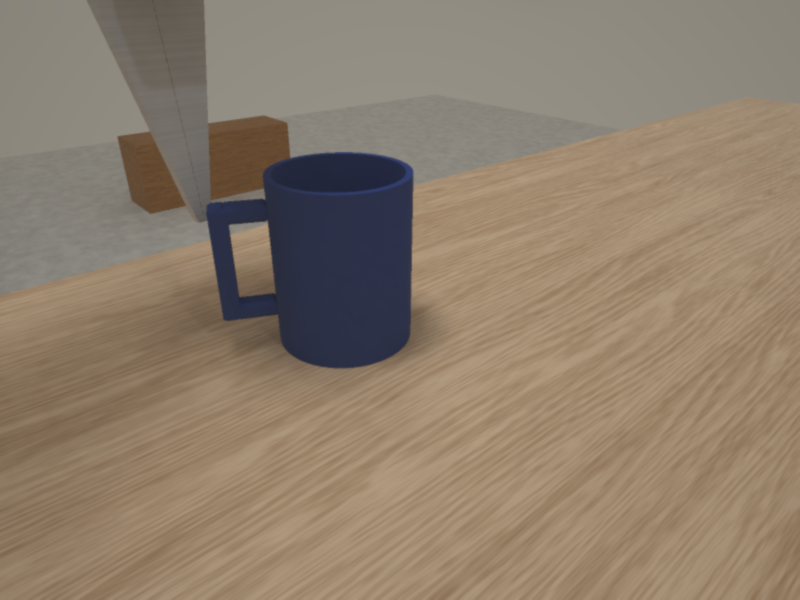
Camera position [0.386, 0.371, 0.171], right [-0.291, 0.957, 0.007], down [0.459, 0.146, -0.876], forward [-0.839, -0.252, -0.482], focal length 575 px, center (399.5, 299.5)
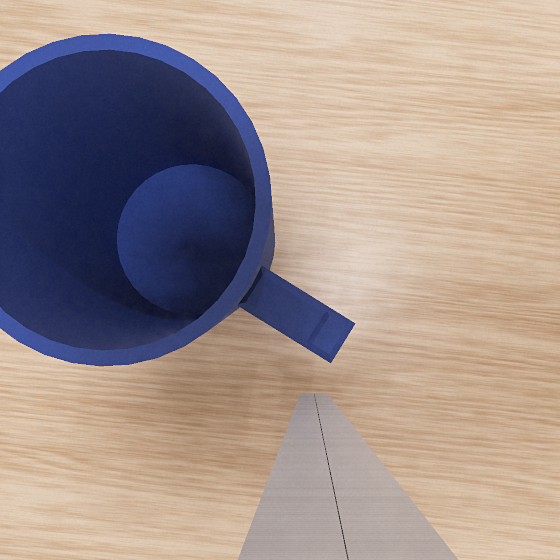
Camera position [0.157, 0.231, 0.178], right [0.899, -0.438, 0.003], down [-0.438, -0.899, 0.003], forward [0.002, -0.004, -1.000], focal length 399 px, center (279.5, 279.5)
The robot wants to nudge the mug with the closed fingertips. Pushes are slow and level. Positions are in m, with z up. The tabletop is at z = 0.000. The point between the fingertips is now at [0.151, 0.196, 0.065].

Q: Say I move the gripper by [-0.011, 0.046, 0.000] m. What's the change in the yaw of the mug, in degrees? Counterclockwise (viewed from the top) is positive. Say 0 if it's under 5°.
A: 0

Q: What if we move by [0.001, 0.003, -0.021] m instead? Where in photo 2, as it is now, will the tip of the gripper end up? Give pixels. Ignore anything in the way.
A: [306, 371]
